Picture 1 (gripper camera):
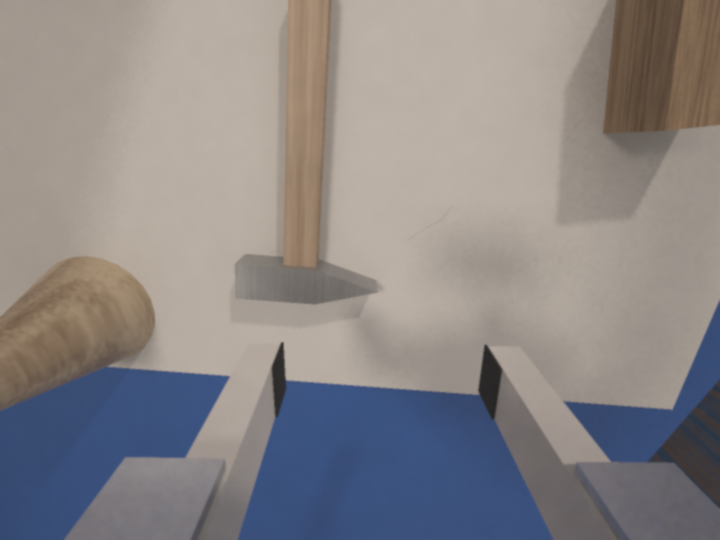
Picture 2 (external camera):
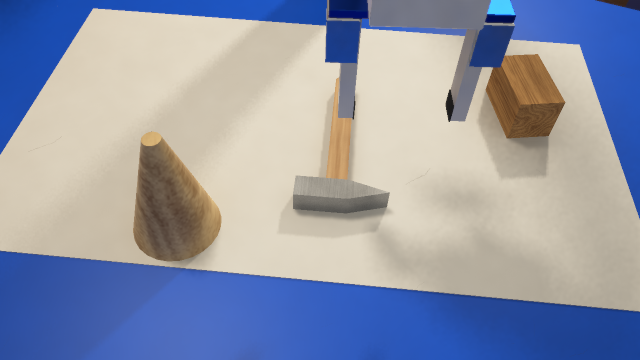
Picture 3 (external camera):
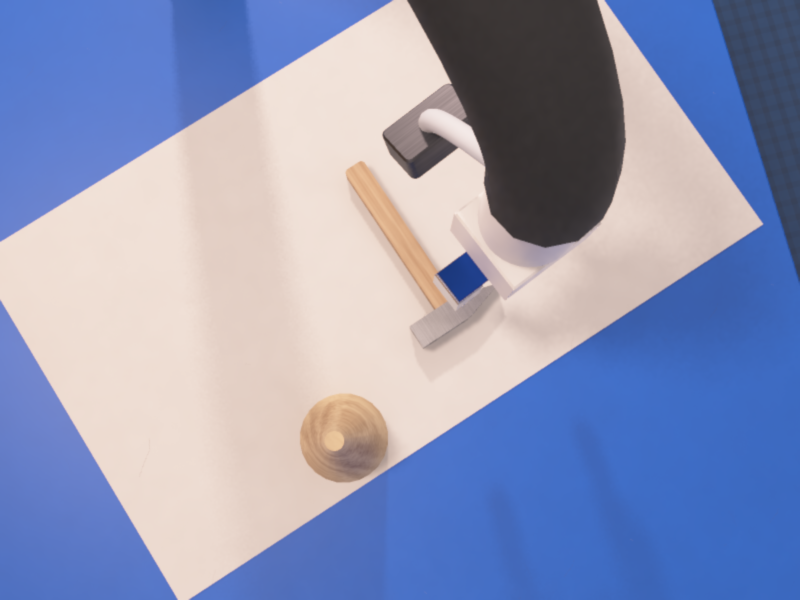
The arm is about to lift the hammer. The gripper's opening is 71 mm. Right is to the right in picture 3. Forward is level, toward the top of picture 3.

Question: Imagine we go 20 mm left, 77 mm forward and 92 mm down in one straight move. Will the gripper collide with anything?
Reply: No
